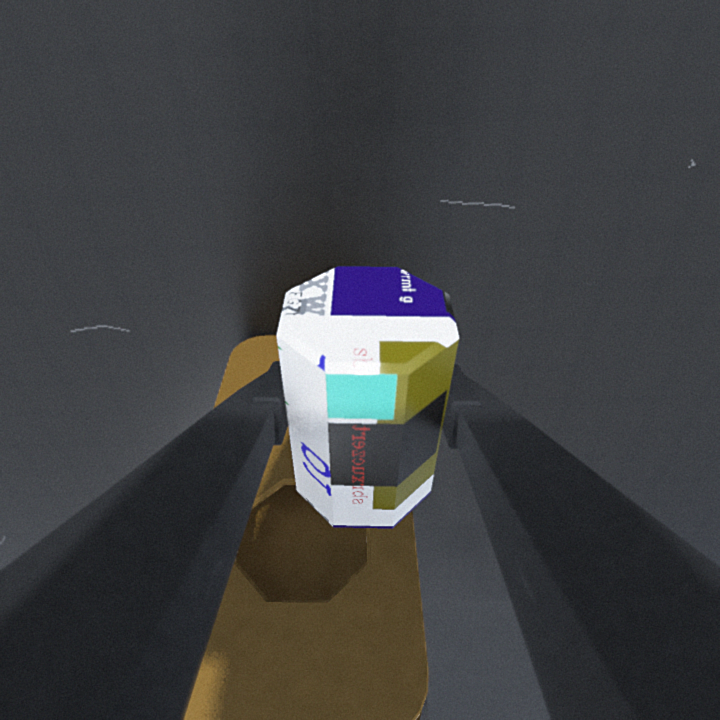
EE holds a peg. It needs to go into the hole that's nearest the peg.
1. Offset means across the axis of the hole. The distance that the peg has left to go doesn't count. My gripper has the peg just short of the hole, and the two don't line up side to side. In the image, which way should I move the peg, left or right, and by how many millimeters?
Left, 16.0 mm
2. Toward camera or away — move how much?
1.6 mm away from the camera.
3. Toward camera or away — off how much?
1.6 mm toward the camera.
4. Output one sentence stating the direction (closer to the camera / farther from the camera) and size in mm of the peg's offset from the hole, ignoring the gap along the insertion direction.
The peg is 1.6 mm closer to the camera.
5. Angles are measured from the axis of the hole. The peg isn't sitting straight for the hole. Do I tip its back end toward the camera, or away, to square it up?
Away
